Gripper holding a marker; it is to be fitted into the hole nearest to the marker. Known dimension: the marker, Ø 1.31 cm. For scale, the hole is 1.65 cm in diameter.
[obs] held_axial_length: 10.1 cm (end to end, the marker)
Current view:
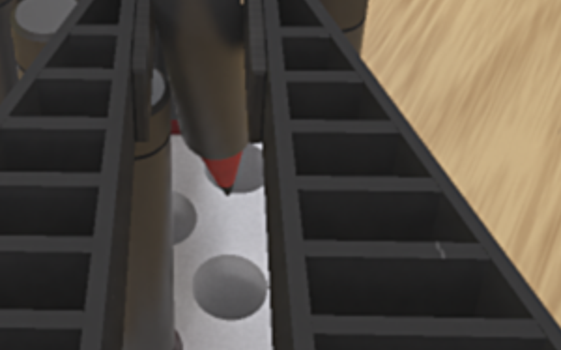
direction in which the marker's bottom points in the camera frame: [0.11, 0.60, 0.79]
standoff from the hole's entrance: 29.7 mm
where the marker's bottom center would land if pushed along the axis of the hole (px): (224, 281)
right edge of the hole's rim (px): (267, 288)

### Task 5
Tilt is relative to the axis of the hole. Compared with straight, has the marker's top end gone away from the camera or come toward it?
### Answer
Toward

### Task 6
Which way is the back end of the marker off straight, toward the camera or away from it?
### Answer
Toward the camera, by 16°.

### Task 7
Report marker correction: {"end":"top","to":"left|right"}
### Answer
{"end":"top","to":"right"}

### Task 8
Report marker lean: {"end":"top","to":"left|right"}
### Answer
{"end":"top","to":"left"}
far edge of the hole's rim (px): (230, 254)

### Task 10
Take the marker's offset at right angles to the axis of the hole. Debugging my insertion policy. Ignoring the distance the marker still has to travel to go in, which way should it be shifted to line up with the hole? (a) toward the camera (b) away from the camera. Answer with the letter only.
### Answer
a

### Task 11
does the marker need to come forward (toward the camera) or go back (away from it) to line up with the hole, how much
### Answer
forward, 1.2 mm
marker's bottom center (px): (227, 193)
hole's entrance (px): (229, 286)
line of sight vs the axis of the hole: 34°
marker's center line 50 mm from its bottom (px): (207, 64)
